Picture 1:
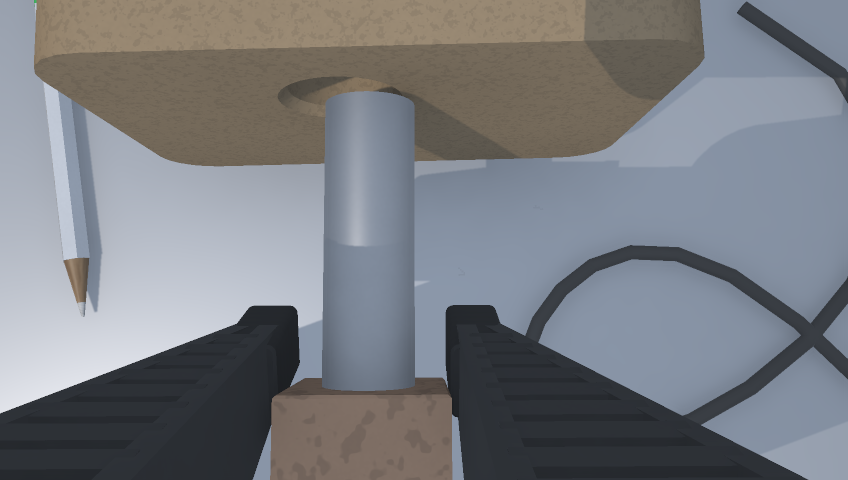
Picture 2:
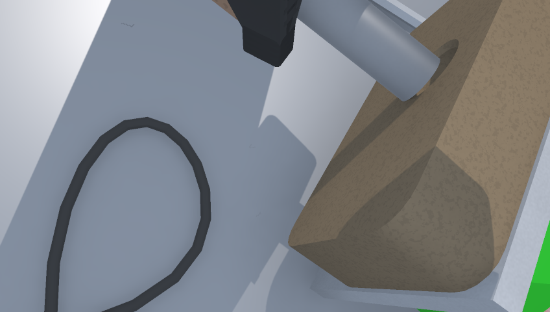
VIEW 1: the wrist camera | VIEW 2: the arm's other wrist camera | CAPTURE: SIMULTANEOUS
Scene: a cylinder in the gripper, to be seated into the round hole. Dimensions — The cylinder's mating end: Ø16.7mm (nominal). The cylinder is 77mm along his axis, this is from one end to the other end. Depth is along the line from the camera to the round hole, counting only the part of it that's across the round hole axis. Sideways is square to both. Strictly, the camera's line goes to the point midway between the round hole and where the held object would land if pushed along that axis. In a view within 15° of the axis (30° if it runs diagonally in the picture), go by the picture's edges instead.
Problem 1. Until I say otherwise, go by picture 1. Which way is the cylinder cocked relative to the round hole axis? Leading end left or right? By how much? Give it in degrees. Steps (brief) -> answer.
Leading end at (370, 105)
50 mm back along its center line: (368, 374)
If it were straight, that would be at (375, 375)
The difference has a component of 6.6 px left
At about 5.57 px/mm, that's 6.6 / 5.57 = 1.2 mm
Its tail end leans asin(1.2 / 50) = 1° that way, so its leading end points right
Answer: right, 1°
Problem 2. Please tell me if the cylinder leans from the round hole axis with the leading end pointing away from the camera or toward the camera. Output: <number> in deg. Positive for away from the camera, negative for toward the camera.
-1
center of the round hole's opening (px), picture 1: (341, 99)
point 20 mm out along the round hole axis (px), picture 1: (342, 203)
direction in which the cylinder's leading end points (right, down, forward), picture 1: [0.00, -0.99, 0.11]
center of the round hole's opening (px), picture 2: (430, 69)
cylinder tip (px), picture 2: (420, 79)
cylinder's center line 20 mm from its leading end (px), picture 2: (370, 40)
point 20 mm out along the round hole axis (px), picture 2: (381, 31)
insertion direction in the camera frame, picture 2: [0.81, 0.58, 0.12]
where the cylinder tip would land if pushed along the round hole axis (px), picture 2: (423, 82)
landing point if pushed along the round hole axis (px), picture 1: (370, 98)
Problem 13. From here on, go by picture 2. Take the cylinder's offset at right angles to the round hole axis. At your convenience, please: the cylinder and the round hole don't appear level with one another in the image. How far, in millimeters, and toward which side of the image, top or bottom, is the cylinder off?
Toward the bottom, 4.2 mm
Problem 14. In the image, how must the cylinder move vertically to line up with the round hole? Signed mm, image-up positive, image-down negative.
+4.2 mm
